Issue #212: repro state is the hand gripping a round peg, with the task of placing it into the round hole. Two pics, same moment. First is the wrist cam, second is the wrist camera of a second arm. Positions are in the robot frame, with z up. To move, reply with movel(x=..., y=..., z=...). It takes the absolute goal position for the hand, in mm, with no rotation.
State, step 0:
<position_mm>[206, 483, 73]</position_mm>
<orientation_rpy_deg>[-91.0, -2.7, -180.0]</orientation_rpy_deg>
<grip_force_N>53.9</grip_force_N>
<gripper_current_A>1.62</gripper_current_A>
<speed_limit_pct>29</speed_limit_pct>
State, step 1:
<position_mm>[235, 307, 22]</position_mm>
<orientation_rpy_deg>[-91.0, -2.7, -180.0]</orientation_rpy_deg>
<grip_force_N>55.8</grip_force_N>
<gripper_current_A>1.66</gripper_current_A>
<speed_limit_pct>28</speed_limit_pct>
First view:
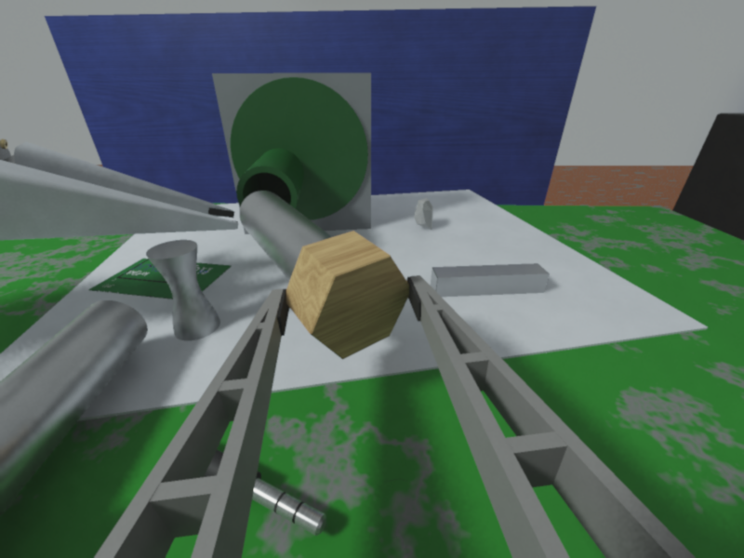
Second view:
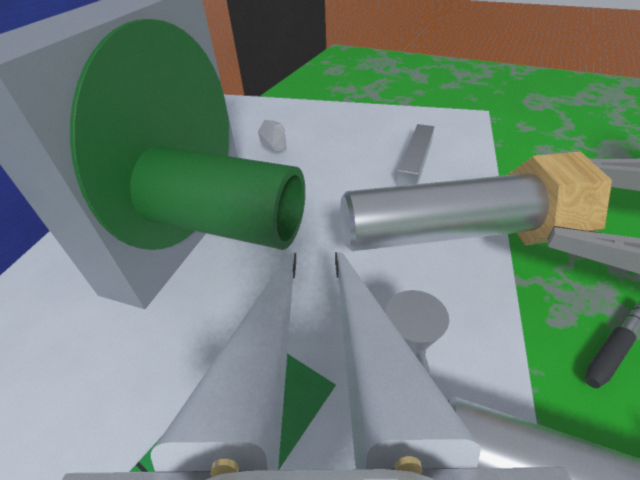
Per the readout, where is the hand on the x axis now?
235
